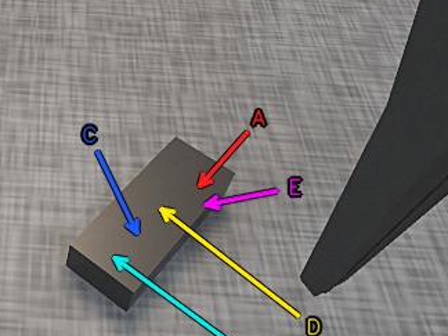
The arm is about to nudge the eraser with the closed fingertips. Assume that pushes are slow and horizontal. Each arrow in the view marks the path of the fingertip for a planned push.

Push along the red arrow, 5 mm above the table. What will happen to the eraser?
It slides along with almost no turn.
